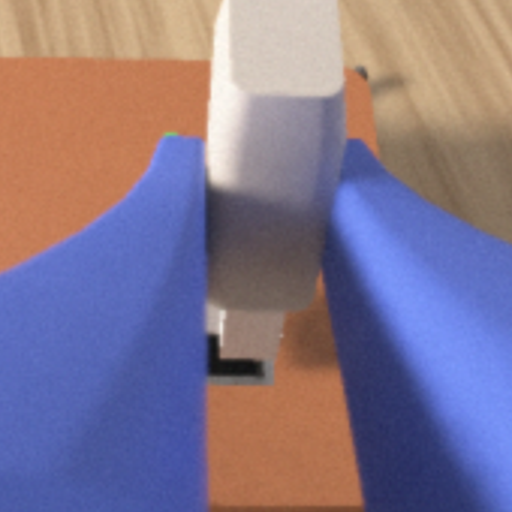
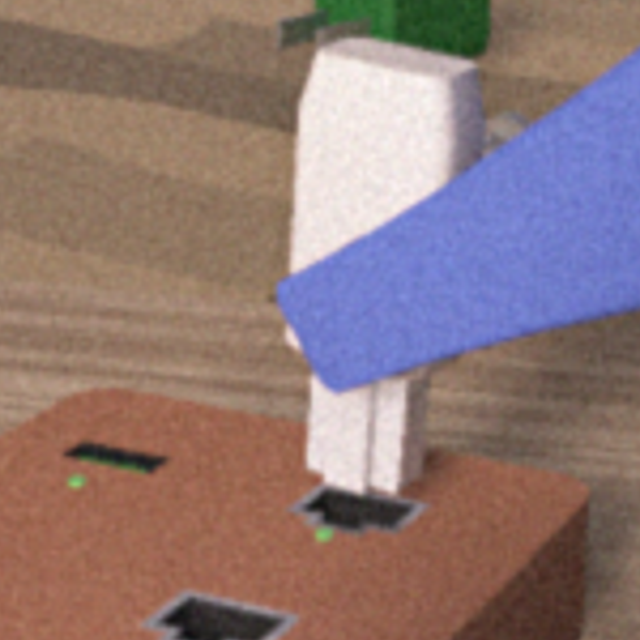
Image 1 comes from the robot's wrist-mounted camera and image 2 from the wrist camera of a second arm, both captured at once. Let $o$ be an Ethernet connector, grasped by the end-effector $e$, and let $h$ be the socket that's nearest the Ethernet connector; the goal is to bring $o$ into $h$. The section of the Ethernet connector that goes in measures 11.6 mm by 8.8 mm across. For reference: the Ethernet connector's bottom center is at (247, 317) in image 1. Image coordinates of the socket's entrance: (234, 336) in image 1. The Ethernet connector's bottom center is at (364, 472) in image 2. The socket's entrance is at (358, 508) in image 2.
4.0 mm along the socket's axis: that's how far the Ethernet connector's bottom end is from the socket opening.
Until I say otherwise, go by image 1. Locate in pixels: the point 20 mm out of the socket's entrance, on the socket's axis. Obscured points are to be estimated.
(242, 227)
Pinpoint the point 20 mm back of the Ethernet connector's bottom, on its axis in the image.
(261, 215)
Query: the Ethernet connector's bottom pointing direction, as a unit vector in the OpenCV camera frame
[-0.02, 0.62, 0.79]
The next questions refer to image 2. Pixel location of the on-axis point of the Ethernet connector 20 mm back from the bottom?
(377, 308)
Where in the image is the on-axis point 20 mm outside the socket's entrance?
(356, 344)
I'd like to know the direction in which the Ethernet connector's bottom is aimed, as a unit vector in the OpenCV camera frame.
[-0.11, 0.85, 0.52]
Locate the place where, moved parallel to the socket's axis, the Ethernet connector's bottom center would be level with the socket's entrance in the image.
(364, 504)
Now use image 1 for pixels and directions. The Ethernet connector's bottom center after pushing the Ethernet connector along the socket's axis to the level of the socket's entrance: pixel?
(245, 337)
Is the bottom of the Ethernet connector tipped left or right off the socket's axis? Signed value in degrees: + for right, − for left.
-2
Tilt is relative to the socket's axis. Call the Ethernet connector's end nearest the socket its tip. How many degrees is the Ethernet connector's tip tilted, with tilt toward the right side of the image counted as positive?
-2°
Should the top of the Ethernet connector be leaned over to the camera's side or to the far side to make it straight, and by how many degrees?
To the far side, 5 degrees.
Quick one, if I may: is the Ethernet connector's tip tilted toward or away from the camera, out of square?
Away
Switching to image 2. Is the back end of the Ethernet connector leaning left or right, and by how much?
Right, 5°
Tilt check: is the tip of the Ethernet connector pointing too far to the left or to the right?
left
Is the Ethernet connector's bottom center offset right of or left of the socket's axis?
Right
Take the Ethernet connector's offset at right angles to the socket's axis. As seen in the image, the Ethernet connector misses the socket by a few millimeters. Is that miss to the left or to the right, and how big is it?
To the right, 0.7 mm
